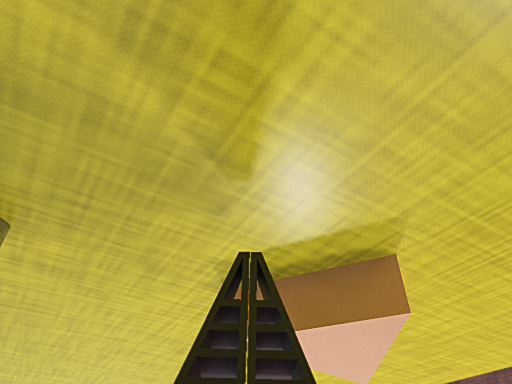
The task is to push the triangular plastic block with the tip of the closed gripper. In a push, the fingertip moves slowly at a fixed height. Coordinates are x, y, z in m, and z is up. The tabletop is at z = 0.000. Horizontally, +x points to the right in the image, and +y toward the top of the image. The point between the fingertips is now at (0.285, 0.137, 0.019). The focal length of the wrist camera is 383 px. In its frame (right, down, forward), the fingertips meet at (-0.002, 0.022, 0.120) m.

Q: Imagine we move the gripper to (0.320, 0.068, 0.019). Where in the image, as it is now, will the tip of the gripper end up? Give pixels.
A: (330, 340)

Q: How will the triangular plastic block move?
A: It slides along with almost no turn.

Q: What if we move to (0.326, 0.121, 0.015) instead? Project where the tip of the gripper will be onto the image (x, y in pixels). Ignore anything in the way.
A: (365, 275)

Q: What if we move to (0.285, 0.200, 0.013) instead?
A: (246, 70)

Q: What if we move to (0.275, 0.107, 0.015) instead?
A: (225, 289)

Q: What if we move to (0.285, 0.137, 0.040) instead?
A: (247, 328)

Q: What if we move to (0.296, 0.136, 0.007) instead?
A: (283, 230)
